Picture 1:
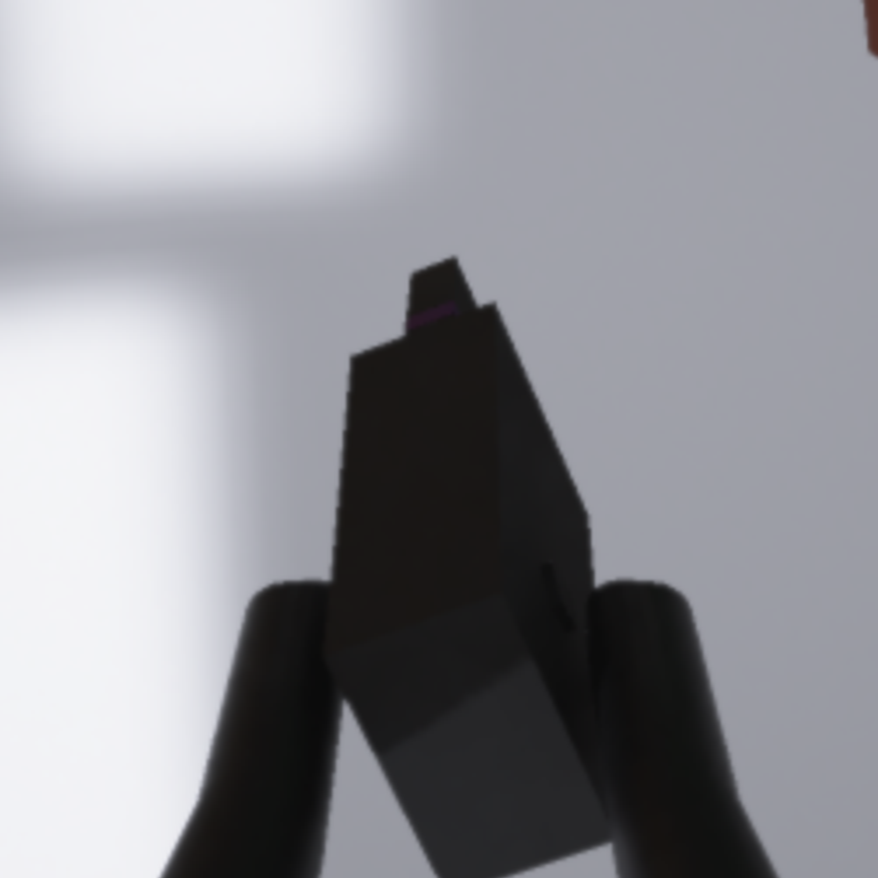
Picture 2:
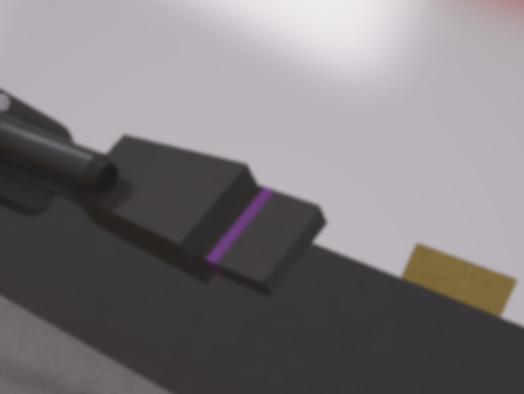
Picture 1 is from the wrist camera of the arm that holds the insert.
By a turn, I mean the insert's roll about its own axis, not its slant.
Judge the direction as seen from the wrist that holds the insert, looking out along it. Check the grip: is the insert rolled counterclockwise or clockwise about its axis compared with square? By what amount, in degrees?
Counterclockwise, 22 deg

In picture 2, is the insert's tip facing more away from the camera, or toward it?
Toward
